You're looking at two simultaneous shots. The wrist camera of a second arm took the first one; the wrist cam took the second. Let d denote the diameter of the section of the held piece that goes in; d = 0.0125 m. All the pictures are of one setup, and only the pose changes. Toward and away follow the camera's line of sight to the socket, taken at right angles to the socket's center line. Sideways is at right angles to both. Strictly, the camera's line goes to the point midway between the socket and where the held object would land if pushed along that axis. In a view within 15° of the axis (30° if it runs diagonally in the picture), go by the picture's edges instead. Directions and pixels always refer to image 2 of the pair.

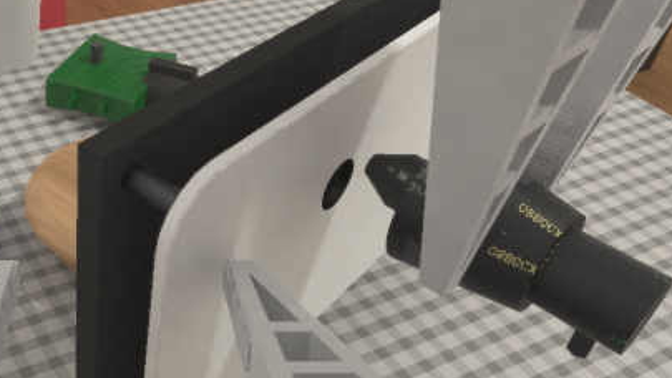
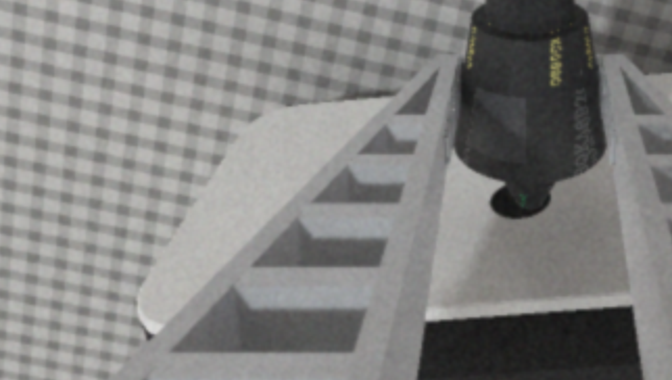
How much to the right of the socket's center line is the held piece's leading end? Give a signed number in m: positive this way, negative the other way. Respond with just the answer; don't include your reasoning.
0.002
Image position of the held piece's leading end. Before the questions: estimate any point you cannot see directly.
(530, 201)
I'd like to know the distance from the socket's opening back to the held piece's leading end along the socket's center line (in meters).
0.007 m

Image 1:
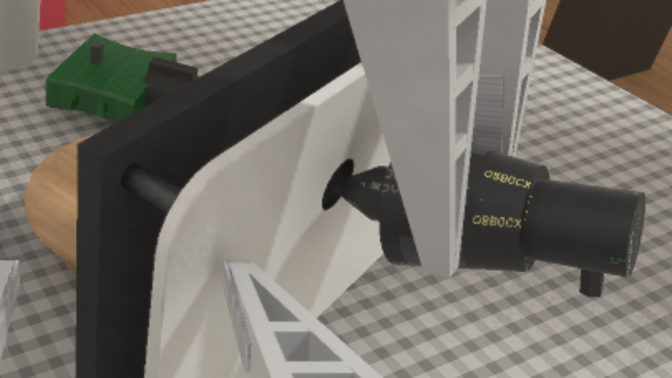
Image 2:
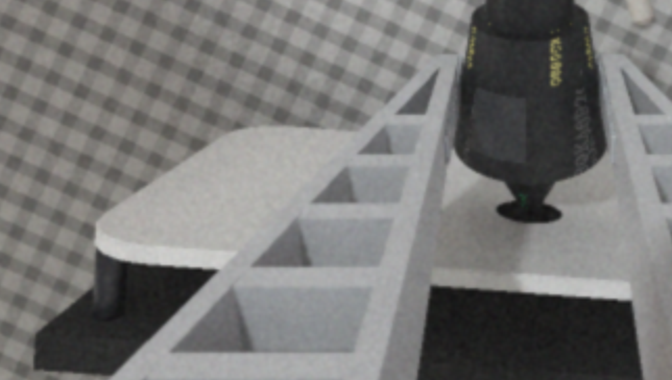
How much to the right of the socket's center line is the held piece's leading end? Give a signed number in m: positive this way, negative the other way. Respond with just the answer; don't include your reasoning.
0.000
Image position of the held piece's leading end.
(530, 201)
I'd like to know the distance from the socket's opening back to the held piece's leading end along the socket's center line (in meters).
0.002 m

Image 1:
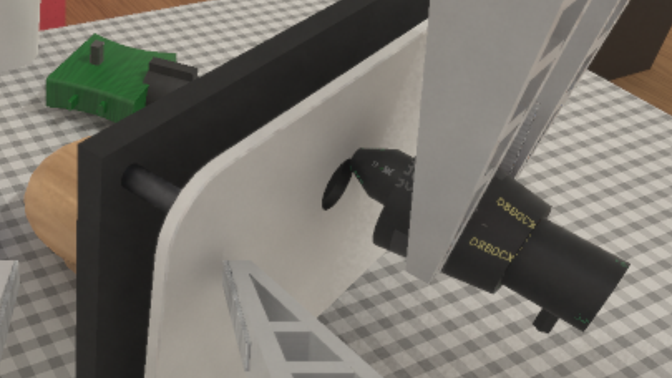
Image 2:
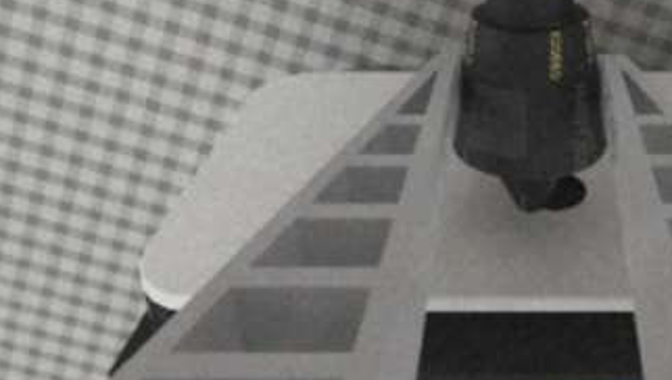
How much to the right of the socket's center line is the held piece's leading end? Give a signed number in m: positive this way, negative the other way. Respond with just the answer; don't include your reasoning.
-0.005
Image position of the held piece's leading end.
(530, 205)
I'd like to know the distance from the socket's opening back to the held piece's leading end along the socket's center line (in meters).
0.000 m

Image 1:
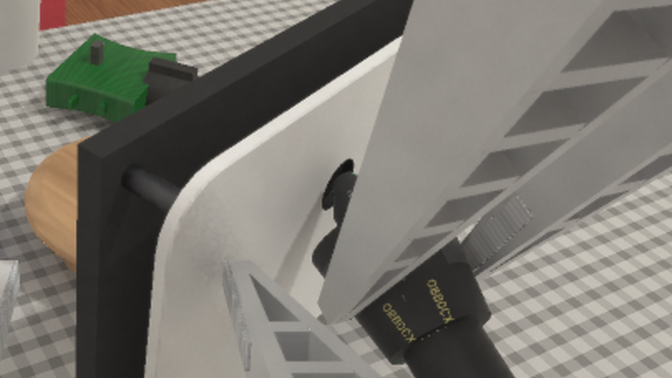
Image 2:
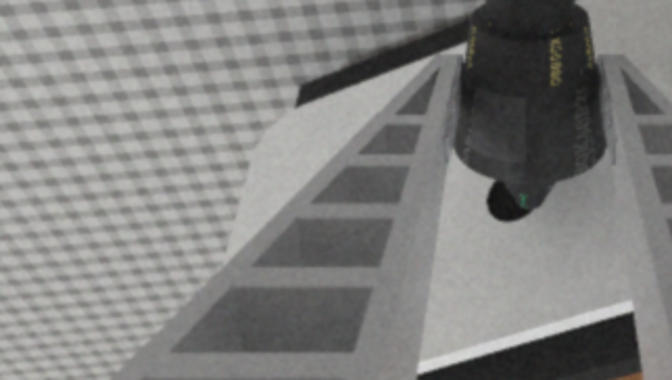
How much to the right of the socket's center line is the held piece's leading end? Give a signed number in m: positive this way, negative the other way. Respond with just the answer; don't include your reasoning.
0.001
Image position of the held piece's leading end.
(530, 201)
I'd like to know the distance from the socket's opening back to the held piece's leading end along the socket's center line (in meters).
0.003 m
